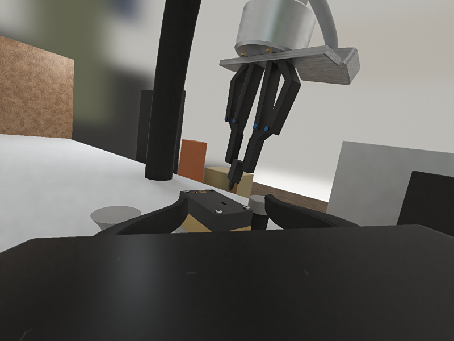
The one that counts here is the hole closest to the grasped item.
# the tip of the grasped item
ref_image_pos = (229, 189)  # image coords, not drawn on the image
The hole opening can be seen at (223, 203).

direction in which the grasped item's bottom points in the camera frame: [-0.32, 0.93, 0.17]
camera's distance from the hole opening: 23.0 cm
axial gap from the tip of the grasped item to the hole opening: 16.9 mm
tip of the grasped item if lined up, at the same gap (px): (226, 189)
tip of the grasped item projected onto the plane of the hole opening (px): (227, 204)

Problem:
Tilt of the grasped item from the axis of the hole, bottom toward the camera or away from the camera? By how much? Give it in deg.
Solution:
away, 0.7 deg

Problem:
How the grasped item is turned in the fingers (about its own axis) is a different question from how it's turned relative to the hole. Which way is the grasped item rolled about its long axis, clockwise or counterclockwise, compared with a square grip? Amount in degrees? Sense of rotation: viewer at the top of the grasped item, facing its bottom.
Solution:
Hard to tell from this view: somewhere between 80.0 deg clockwise and 15.0 deg clockwise. A closer look or another angle would help.

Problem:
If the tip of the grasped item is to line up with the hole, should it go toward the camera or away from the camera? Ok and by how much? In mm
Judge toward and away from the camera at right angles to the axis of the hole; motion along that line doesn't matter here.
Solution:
Hard to tell from this view: somewhere between 7.0 mm toward and 8.0 mm away. I'd look again from closer, or from another side.

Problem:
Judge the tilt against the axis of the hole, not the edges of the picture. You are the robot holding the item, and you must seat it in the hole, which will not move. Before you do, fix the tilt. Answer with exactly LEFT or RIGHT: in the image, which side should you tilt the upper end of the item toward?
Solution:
LEFT

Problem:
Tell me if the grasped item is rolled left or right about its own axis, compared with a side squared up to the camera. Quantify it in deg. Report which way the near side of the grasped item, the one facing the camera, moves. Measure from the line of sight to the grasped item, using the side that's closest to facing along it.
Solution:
Unclear from this view: somewhere between 17.0 deg left and 48.0 deg right. I'd look again from closer, or from another side.

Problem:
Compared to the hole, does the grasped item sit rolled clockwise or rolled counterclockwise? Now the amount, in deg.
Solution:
Can't tell exactly from this view: probably between 56.0 deg clockwise and 9.0 deg counterclockwise. A closer look or another angle would help.

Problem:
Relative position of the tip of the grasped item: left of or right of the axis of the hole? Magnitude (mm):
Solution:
right, 4.1 mm

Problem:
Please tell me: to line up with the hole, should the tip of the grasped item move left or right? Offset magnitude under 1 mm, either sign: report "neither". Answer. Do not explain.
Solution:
left
